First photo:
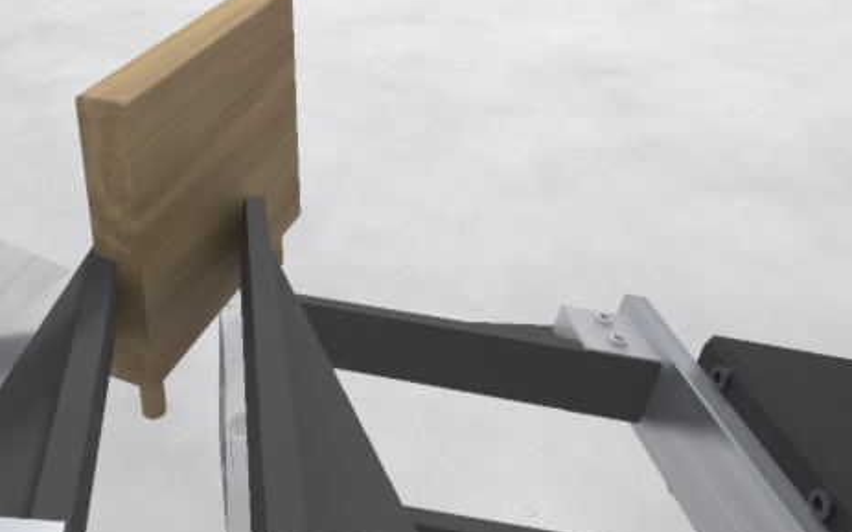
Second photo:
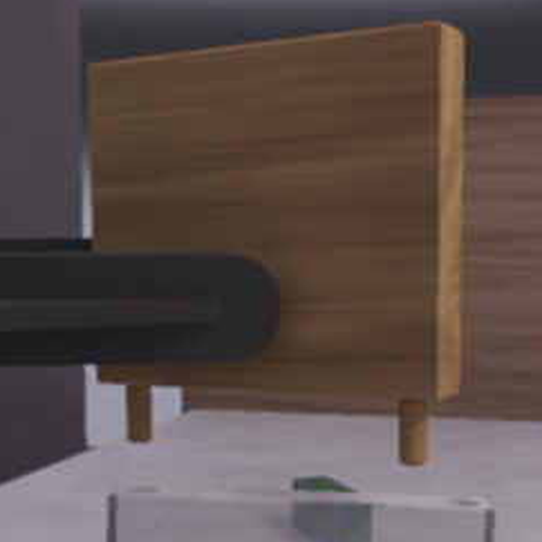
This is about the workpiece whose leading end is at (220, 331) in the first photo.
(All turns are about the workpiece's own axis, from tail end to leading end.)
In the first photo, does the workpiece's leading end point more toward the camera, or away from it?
Away
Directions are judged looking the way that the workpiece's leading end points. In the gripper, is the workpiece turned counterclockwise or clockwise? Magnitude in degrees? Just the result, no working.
Clockwise, 28 degrees
